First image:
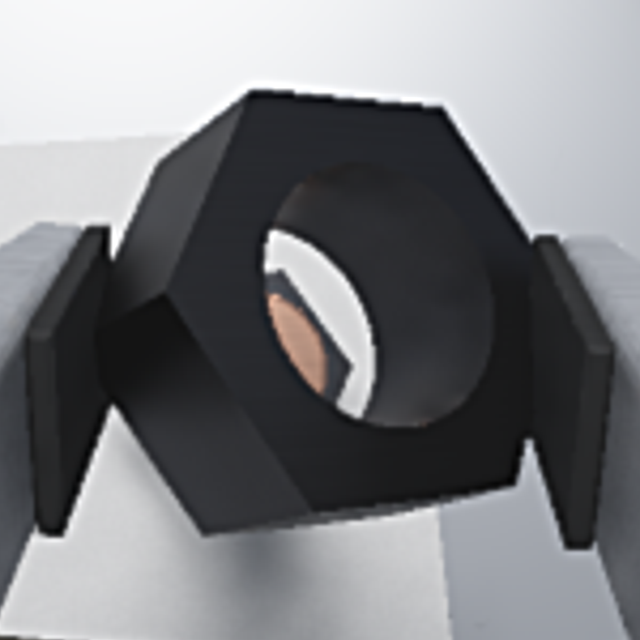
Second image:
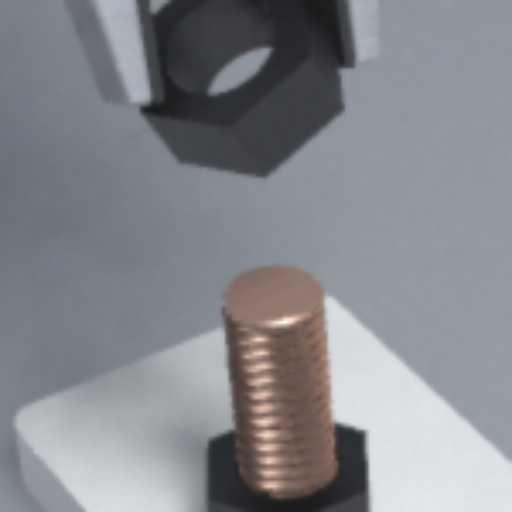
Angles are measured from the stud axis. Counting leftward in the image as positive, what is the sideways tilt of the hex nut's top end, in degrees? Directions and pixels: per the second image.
19.9°
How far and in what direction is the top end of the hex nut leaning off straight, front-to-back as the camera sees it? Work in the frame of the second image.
21.0° toward the camera
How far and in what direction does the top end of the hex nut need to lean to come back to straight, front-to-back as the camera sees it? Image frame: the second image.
21.0° away from the camera
